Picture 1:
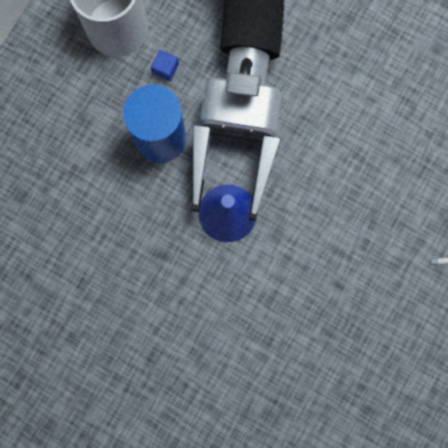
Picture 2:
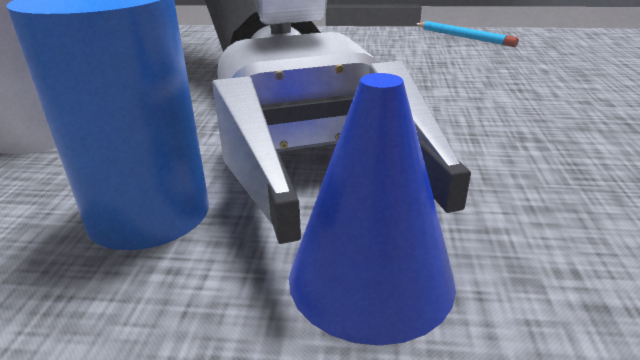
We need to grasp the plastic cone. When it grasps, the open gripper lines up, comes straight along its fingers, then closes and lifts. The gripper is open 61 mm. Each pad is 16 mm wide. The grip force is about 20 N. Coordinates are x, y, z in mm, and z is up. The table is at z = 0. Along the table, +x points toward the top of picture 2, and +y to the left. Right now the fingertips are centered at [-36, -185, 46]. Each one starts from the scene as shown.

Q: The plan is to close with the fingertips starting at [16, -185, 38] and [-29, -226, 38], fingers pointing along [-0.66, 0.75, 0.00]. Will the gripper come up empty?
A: Yes.

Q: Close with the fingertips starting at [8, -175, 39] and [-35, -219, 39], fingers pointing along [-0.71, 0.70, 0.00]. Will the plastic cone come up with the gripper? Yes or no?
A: No

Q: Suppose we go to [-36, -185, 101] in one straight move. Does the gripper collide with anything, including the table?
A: No.

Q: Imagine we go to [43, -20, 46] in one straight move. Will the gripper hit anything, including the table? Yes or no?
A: Yes

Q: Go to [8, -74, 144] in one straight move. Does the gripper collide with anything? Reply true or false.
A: true

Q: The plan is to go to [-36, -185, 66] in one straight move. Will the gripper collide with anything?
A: No
